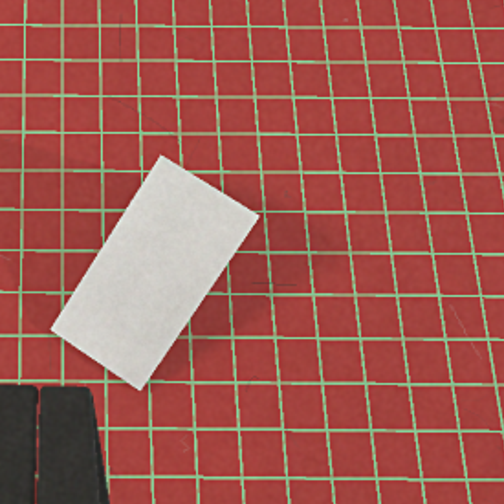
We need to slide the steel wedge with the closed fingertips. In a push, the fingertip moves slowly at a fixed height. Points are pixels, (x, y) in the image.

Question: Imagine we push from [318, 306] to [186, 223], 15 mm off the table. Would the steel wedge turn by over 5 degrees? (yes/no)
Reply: yes
